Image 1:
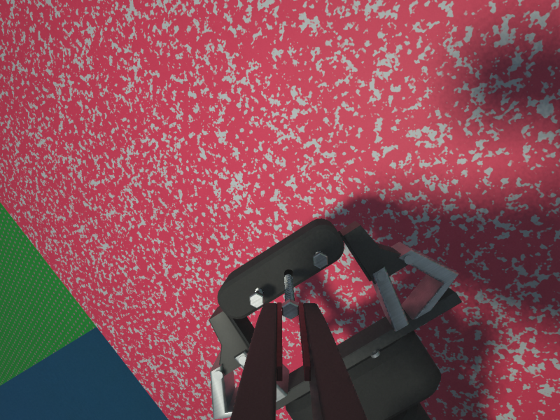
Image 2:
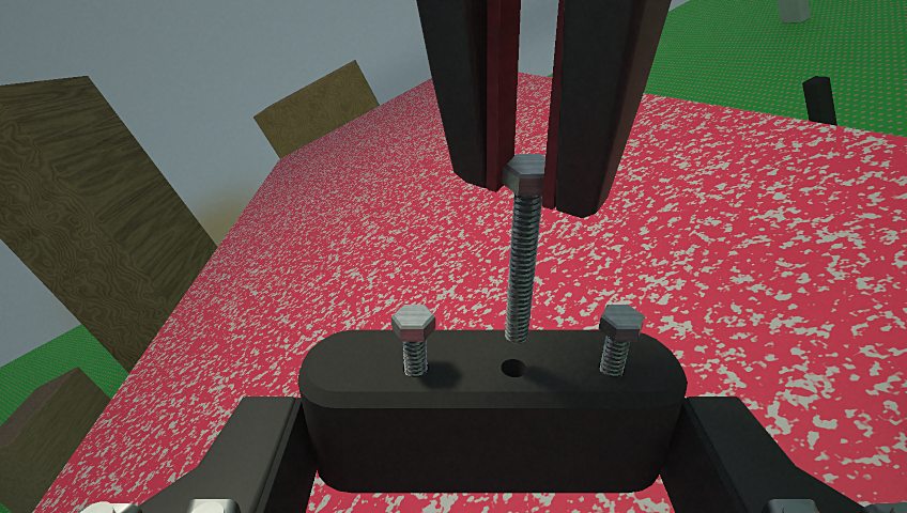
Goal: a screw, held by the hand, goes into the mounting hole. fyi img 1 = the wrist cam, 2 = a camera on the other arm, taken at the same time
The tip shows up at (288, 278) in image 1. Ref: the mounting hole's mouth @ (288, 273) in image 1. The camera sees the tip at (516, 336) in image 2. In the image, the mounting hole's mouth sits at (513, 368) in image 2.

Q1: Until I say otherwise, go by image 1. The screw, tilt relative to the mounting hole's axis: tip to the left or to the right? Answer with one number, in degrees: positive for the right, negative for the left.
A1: -3.0
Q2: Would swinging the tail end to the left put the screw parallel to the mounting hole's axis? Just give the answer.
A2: Yes
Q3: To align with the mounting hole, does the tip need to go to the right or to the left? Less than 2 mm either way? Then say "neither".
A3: neither
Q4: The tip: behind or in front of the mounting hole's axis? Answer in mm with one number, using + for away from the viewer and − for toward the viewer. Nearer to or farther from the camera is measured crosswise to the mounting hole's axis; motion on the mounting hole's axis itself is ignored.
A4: 0.0
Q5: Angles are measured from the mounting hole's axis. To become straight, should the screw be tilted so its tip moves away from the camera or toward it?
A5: It should be tilted so its tip moves away from the camera.
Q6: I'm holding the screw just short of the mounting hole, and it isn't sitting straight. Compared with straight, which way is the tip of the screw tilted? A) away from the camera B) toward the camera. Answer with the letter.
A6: B
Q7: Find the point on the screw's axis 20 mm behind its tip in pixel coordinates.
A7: (289, 297)
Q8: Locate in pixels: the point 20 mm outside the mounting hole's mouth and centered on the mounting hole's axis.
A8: (287, 287)
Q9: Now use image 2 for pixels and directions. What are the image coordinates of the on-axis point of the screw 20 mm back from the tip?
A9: (524, 239)
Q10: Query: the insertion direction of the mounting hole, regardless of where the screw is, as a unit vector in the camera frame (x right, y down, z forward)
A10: [0.00, 0.85, 0.52]
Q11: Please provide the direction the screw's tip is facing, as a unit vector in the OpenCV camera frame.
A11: [0.02, 0.79, 0.61]
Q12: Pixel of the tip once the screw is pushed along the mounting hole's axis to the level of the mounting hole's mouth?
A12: (513, 368)
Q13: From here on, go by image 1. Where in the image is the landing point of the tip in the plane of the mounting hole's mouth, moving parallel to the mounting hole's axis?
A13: (288, 273)
